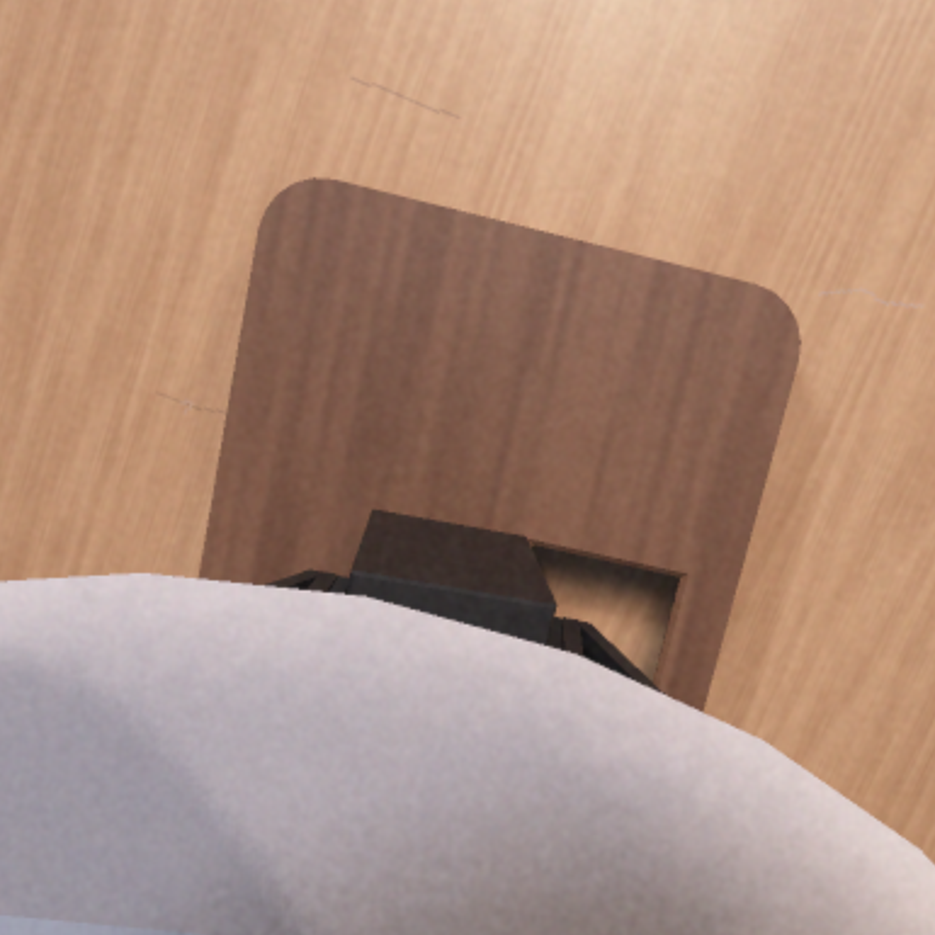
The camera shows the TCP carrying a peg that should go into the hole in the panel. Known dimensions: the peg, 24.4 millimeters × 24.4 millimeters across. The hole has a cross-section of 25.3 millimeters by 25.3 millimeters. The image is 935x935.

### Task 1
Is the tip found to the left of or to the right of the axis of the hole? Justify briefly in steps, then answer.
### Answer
Tip at (436, 596), hole at (589, 634)
Gap along the axis ≈ 5.1 mm
Pushed straight in, it lands at (438, 589)
Its miss has a component of 151.1 px to the left
Scale that way ≈ 6.04 px/mm
Offset = 151.1 / 6.04 = 25.0 mm
So: left
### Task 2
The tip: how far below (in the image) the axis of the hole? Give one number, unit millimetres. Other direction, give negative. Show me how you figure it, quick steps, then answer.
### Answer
Tip at (436, 596), hole at (589, 634)
Gap along the axis ≈ 5.1 mm
Pushed straight in, it lands at (438, 589)
Its miss has a component of 46.9 px toward the top of the picture
Scale that way ≈ 5.86 px/mm
Offset = 46.9 / 5.86 = 8.0 mm
So: -8.0
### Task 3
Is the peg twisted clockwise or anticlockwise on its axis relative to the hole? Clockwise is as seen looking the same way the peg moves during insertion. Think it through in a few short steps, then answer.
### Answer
Across its tip, its midline runs from (362, 584) to (508, 608)
Matched to the hole, that would run from (363, 581) to (508, 610)
So it's rolled about 2° anticlockwise
So: anticlockwise
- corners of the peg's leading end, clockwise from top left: (375, 511), (522, 538), (495, 676), (350, 654)
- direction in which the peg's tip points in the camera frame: [-0.11, -0.22, 0.97]
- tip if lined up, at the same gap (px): (592, 642)
